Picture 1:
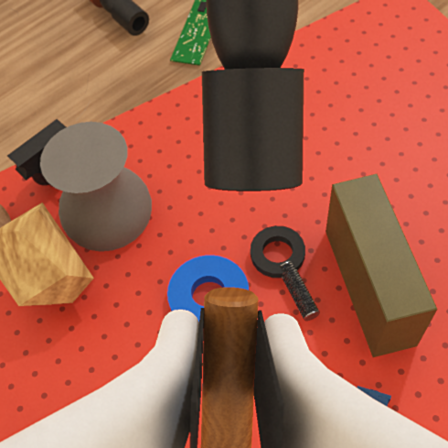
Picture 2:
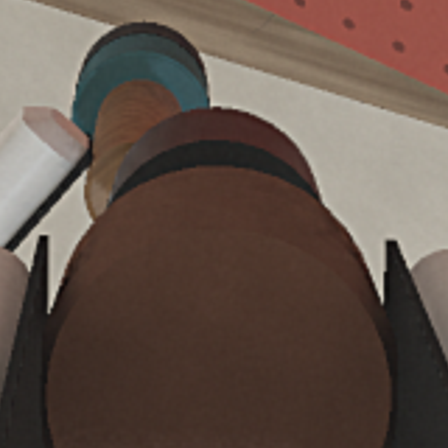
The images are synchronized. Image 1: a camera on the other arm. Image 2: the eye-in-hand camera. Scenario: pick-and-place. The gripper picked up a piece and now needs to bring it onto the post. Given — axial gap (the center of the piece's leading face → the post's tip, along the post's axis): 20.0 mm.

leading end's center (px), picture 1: x=253, y=184
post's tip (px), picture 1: x=231, y=294
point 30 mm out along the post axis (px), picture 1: x=236, y=134
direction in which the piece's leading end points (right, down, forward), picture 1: [0.02, 0.97, 0.25]
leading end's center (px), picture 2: x=214, y=210
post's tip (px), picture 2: x=135, y=194
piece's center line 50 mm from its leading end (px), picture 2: x=217, y=347
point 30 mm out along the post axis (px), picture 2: x=130, y=269
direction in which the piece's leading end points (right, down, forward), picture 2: [0.02, -0.15, 0.99]
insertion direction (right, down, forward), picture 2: [0.00, -0.20, 0.98]
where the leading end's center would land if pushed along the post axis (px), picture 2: x=209, y=166
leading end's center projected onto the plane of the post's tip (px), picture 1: x=249, y=283

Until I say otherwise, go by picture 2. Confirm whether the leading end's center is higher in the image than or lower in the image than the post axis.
higher

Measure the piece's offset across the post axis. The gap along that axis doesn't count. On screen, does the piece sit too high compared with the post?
Yes

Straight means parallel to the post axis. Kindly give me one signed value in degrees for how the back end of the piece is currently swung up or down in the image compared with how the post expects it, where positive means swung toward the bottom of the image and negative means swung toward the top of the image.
-3°

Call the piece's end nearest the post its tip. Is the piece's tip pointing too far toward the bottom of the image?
Yes

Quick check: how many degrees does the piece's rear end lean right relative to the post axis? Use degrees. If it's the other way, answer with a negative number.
-1

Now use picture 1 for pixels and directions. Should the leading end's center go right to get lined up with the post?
no

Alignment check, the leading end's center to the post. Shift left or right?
left
